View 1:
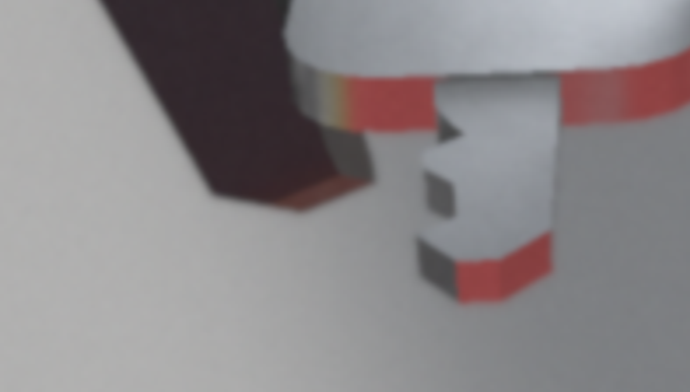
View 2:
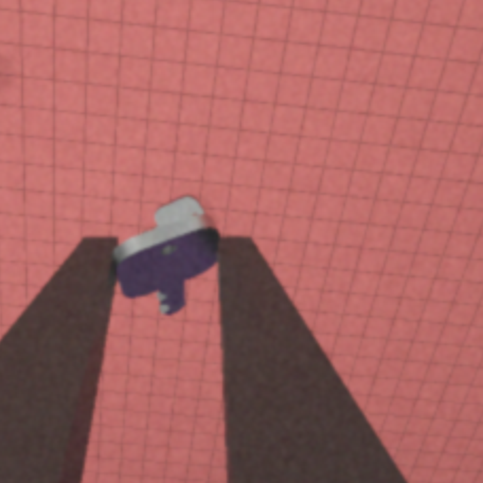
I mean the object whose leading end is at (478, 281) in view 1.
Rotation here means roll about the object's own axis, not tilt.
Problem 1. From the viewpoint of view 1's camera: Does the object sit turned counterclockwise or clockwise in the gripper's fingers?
Clockwise
